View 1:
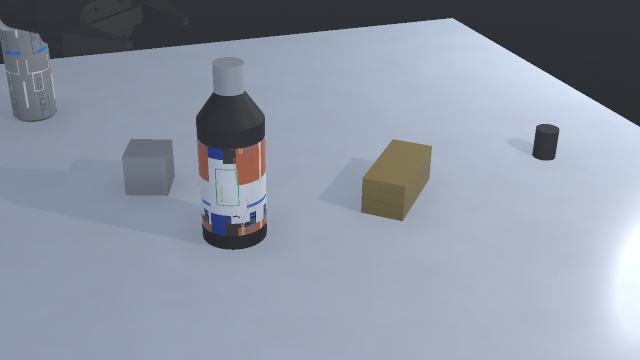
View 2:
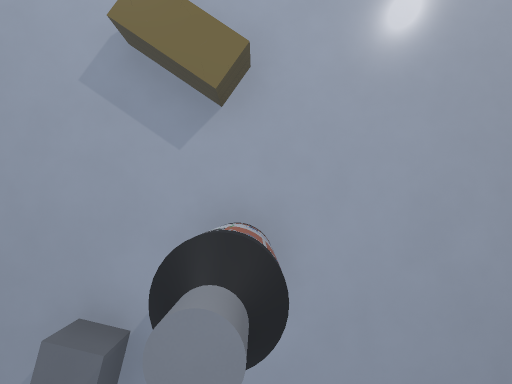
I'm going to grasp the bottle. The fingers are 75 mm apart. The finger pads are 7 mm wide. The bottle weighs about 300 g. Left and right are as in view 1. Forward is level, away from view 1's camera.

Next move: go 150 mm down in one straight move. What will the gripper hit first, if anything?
The solid steel cube
